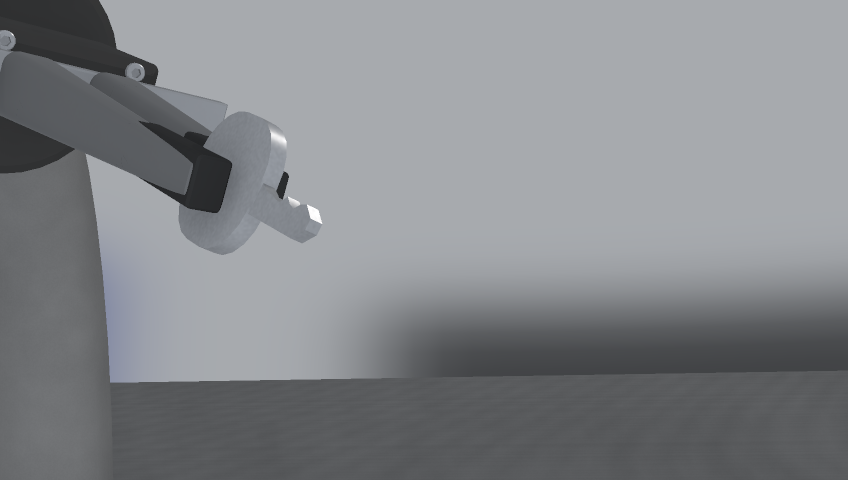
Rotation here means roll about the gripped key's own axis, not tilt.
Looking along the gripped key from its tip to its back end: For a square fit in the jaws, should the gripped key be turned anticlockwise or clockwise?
Anticlockwise
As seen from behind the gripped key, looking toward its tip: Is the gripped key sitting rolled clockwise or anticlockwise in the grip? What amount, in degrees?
Anticlockwise, 12.1°
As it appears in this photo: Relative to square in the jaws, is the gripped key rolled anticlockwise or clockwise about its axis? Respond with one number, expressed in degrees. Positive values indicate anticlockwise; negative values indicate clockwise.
-12.1
